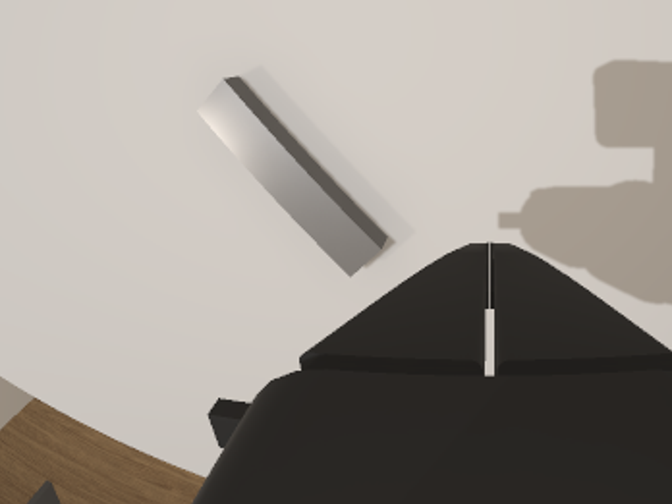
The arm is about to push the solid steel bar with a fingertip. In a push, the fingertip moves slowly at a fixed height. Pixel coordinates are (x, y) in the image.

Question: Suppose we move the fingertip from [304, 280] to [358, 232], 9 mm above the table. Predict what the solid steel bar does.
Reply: It slides, and turns counterclockwise by about 20° (seen from above).
